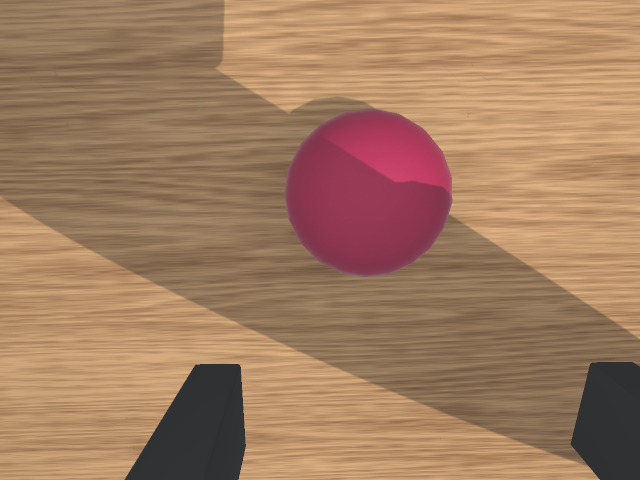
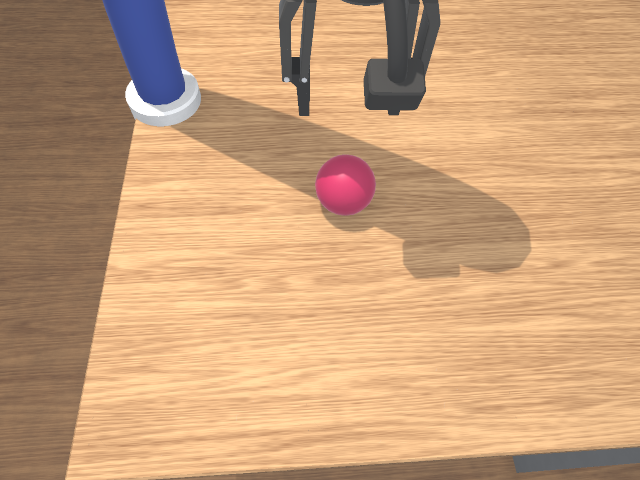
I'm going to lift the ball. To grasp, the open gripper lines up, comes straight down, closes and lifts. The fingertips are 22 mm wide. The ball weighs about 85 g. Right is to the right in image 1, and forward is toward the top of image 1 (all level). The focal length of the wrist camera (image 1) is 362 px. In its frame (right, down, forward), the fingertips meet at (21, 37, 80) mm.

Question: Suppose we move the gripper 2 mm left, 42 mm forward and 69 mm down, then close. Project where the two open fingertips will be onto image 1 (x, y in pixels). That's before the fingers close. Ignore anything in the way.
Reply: (267, 180) and (467, 181)

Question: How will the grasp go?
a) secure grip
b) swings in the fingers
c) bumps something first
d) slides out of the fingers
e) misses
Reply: a

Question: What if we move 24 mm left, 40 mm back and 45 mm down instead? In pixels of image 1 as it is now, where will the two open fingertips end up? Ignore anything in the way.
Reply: (206, 410) and (408, 409)

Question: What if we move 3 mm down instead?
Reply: (244, 399) and (570, 397)
